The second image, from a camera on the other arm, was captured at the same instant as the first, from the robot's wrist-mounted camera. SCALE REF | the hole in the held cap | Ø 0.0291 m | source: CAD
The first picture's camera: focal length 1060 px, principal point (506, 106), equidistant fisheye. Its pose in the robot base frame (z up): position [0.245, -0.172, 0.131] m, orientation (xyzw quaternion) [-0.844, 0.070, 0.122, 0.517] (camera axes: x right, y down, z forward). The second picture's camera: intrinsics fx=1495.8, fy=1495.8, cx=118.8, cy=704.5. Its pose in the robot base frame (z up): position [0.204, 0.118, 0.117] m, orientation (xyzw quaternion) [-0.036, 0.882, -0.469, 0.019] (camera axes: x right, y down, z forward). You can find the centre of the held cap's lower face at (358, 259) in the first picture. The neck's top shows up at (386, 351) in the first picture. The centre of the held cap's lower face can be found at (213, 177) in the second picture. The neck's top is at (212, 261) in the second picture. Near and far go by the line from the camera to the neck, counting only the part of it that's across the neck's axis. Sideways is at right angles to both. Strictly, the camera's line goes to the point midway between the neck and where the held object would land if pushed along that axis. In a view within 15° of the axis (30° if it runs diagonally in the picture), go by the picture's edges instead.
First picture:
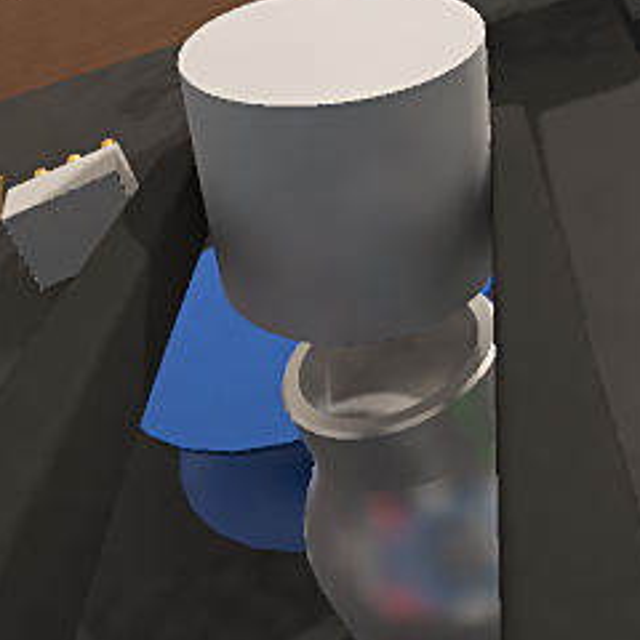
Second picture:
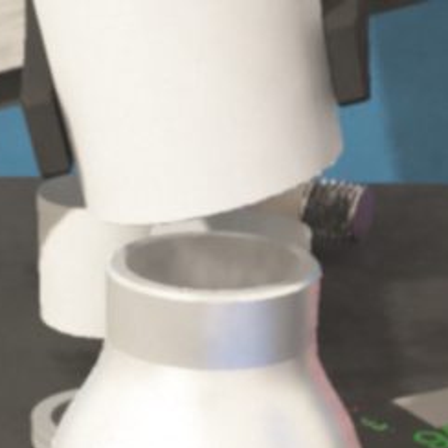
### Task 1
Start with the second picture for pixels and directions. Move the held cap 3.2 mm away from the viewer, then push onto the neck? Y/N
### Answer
No. Tilt the held cap's tail end 14° to the right, pivoting on its leading end. Then make that move, and push it straight on.
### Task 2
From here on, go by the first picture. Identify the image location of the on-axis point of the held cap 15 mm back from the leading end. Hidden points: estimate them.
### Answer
(343, 145)
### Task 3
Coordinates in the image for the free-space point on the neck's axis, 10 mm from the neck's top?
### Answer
(357, 286)
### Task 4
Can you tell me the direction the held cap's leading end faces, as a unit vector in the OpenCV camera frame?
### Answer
[0.04, 0.90, 0.44]
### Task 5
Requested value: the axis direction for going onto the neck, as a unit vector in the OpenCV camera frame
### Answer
[0.28, 0.86, 0.44]
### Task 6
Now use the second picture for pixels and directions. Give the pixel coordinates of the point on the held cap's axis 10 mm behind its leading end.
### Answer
(196, 94)
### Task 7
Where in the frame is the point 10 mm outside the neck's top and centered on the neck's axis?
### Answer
(215, 182)
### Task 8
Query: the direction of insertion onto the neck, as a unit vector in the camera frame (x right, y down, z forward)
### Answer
[0.00, 0.83, 0.56]
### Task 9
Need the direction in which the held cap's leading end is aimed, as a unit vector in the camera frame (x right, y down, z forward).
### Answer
[0.24, 0.81, 0.54]
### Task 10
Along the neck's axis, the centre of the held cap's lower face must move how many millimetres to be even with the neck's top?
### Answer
11.4 mm
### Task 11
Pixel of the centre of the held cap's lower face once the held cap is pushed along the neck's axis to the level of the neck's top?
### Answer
(210, 269)
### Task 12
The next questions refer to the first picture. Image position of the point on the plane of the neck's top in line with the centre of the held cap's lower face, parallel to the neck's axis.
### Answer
(391, 333)
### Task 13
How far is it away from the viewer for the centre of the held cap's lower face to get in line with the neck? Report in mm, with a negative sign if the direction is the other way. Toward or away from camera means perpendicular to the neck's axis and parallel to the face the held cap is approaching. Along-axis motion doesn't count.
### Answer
-3.0
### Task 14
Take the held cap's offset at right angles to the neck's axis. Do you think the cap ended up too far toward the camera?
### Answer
No
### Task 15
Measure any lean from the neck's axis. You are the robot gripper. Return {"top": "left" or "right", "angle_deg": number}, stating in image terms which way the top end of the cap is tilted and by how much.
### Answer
{"top": "right", "angle_deg": 13}
